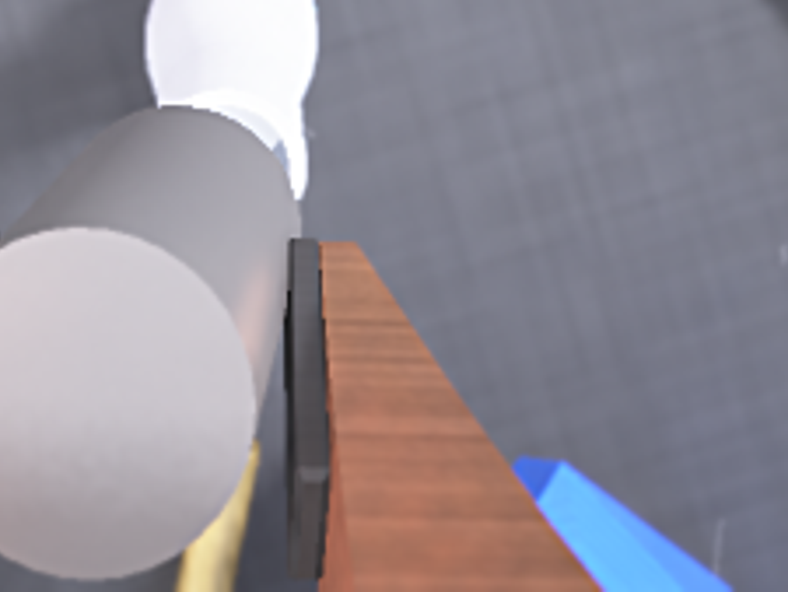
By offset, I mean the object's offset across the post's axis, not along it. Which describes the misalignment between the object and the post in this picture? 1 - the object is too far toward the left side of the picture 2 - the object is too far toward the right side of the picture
1
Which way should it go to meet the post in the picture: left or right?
Right
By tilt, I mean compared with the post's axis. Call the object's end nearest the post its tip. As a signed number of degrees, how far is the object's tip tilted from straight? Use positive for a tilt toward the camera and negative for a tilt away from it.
-5°
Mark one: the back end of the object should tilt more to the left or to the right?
right
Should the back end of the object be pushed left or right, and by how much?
Right, 8°
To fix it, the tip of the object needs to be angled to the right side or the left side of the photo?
It needs to be angled to the left side.
